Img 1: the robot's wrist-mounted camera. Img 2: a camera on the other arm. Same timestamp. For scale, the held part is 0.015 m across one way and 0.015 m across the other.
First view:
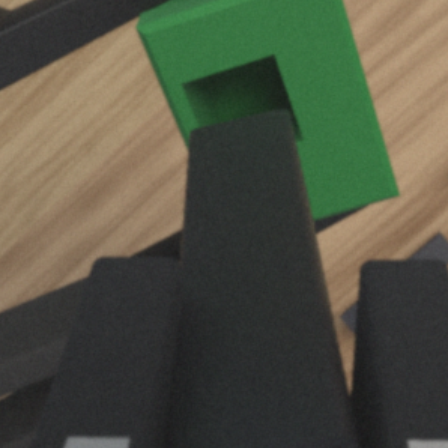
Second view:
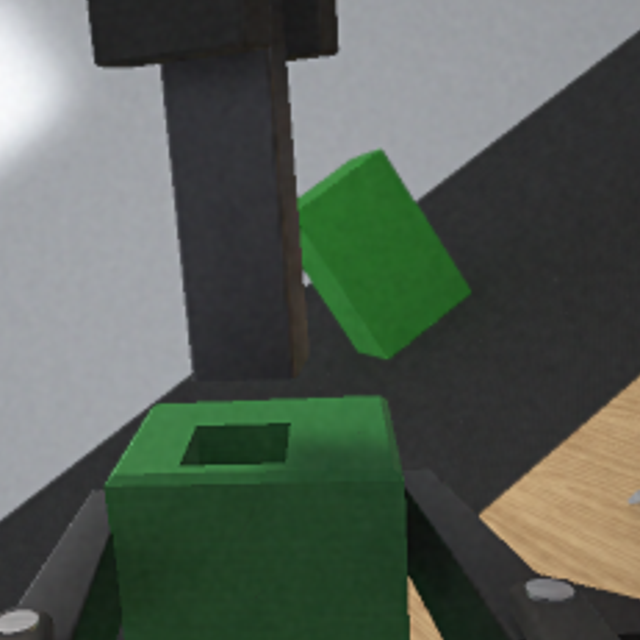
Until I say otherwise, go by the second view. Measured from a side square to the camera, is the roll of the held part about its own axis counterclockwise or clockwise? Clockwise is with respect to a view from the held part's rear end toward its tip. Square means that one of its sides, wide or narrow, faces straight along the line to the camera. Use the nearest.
Clockwise
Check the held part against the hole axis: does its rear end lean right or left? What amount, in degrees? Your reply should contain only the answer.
0°
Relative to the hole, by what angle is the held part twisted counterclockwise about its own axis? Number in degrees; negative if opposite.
-6
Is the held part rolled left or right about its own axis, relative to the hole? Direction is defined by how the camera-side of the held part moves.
Left
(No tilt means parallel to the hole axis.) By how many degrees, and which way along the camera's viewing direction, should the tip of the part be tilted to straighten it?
3° away from the camera
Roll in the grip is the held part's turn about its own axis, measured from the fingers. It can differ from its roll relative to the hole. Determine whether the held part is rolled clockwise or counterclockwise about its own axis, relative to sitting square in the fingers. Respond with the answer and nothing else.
Counterclockwise
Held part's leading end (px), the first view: [249, 164]
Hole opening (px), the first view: [243, 112]
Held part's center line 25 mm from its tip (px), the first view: [256, 250]
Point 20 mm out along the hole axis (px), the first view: [240, 170]
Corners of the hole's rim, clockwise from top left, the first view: [181, 83], [274, 54], [303, 139], [215, 166]
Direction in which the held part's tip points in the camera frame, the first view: [-0.06, -0.46, 0.88]
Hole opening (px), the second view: [237, 443]
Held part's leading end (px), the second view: [253, 366]
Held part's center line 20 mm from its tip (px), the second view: [241, 230]
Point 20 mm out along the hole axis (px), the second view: [226, 315]
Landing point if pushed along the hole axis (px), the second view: [259, 442]
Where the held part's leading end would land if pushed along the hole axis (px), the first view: [250, 130]
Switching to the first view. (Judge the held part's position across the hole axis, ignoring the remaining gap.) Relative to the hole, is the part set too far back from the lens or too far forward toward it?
Too far back from the lens, 3.1 mm.
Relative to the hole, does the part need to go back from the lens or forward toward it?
Forward toward the lens, 3.1 mm.
